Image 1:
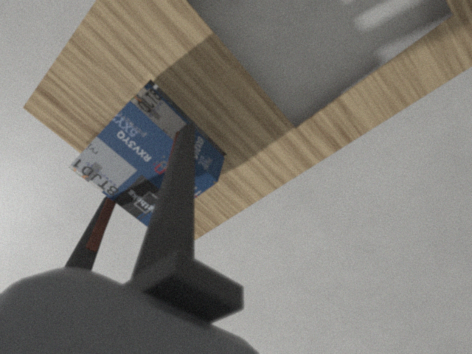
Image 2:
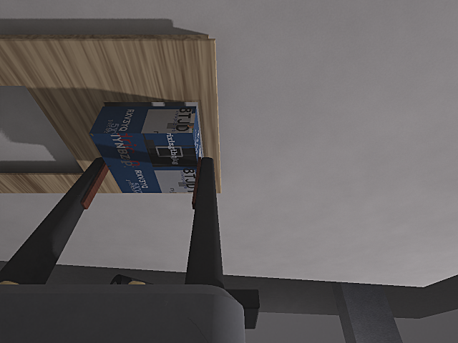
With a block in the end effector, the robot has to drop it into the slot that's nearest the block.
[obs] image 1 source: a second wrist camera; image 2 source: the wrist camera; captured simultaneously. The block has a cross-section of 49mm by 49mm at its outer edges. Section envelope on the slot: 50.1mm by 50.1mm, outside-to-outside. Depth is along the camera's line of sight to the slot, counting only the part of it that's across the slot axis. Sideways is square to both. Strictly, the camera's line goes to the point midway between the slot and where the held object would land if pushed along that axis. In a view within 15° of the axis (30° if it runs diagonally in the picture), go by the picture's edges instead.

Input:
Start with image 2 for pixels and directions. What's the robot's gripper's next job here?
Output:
It's lined up and straight, so slide it straight in.
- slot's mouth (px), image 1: (158, 149)
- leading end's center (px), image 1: (156, 151)
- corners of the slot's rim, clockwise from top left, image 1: (150, 79), (227, 155), (164, 203), (91, 143)
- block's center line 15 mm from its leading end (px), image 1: (146, 167)
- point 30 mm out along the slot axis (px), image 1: (136, 183)
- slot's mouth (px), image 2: (159, 138)
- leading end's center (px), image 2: (159, 140)
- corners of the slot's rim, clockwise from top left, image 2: (102, 102), (197, 102), (204, 165), (130, 165)
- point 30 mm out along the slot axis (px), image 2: (150, 176)
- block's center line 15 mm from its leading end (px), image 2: (154, 158)
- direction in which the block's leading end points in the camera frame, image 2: [-0.01, -0.77, 0.64]
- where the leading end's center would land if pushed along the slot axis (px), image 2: (159, 138)
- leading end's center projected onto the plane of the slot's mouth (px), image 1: (158, 149)
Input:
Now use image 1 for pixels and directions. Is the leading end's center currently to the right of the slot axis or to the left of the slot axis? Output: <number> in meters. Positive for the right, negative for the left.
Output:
0.0000
